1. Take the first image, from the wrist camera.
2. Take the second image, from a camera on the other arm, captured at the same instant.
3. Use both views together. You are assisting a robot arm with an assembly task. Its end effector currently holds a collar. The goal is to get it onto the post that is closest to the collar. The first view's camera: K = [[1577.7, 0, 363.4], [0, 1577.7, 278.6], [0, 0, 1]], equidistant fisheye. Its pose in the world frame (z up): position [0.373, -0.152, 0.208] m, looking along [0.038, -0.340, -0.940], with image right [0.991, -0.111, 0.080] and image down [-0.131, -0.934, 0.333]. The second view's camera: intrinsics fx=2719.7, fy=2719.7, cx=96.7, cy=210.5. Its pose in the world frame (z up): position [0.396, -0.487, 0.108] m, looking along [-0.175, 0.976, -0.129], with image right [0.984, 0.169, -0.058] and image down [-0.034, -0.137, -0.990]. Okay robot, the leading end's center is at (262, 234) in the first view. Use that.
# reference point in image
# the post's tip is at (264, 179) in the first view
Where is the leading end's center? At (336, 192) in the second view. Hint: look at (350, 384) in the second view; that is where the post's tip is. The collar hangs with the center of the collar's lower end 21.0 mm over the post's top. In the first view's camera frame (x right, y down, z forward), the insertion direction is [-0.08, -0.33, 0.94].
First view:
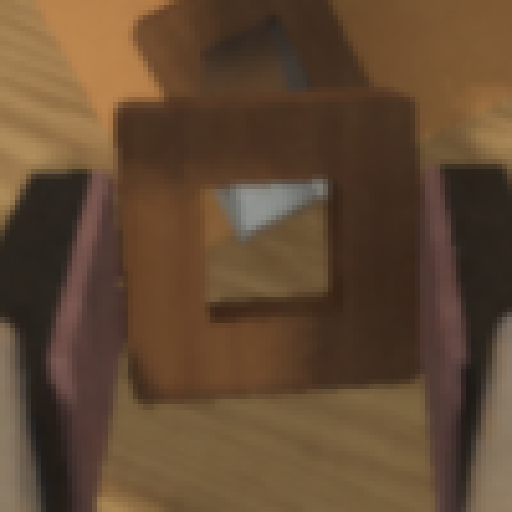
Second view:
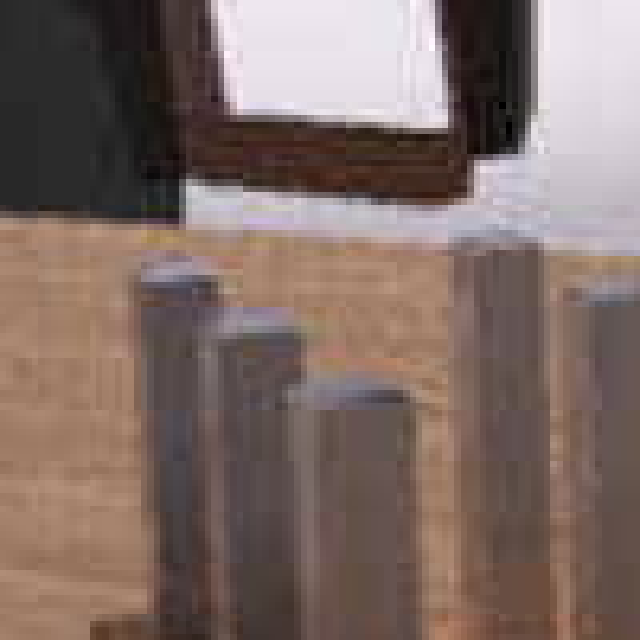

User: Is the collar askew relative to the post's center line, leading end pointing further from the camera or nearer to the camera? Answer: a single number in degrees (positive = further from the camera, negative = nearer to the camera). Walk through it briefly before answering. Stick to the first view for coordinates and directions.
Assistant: Leading end at (262, 234)
10 mm back along its center line: (278, 259)
If it were straight, that would be at (264, 270)
The difference has a component of 9.5 px nearer to the camera
At about 11.05 px/mm, that's 9.5 / 11.05 = 0.9 mm
Its back end leans asin(0.9 / 10) = 5° that way, so its leading end points further from the camera
So: +5
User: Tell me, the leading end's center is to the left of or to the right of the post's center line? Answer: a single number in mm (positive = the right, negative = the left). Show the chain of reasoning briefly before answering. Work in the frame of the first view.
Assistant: Leading end at (262, 234), post at (264, 179)
Gap along the axis ≈ 21.0 mm
Pushed straight on, it lands at (258, 173)
Its miss has a component of 6.0 px to the left
Scale that way ≈ 9.58 px/mm
Offset = 6.0 / 9.58 = 0.6 mm
So: -0.6
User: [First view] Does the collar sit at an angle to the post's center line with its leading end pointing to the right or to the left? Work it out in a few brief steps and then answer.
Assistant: Leading end at (262, 234)
10 mm back along its center line: (278, 259)
If it were straight, that would be at (264, 270)
The difference has a component of 14.6 px to the right
At about 11.68 px/mm, that's 14.6 / 11.68 = 1.2 mm
Its back end leans asin(1.2 / 10) = 7° that way, so its leading end points to the left
So: Left
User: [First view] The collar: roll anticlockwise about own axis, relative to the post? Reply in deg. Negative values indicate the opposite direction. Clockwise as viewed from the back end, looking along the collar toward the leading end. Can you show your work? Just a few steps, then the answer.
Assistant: Across its leading end, its midline runs from (119, 244) to (401, 225)
Matched to the post, that would run from (137, 303) to (386, 166)
So it's rolled about 26° clockwise
So: -26
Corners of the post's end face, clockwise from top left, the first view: (209, 162), (282, 125), (319, 196), (247, 232)
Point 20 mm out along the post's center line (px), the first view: (269, 238)
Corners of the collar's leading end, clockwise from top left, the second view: (190, 185), (244, 175), (473, 198), (439, 210)
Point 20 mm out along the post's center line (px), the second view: (341, 201)
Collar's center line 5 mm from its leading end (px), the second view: (340, 145)
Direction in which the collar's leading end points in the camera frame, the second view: [-0.08, 0.99, 0.08]
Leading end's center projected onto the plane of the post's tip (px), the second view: (345, 383)
